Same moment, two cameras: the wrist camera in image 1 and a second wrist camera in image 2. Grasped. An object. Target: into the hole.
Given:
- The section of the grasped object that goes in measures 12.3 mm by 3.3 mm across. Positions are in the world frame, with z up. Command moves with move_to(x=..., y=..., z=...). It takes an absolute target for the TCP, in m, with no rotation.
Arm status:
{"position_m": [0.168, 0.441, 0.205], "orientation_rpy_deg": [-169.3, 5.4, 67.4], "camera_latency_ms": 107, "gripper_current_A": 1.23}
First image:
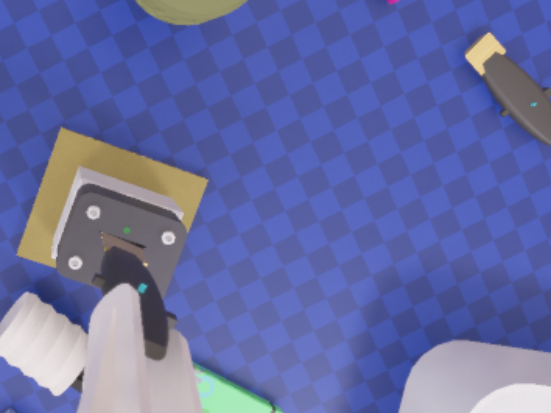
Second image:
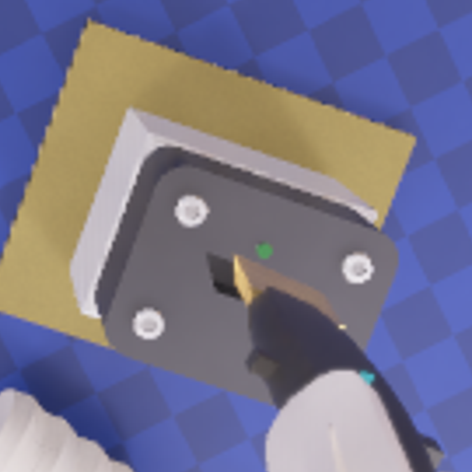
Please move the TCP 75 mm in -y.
move_to(x=0.168, y=0.366, z=0.205)
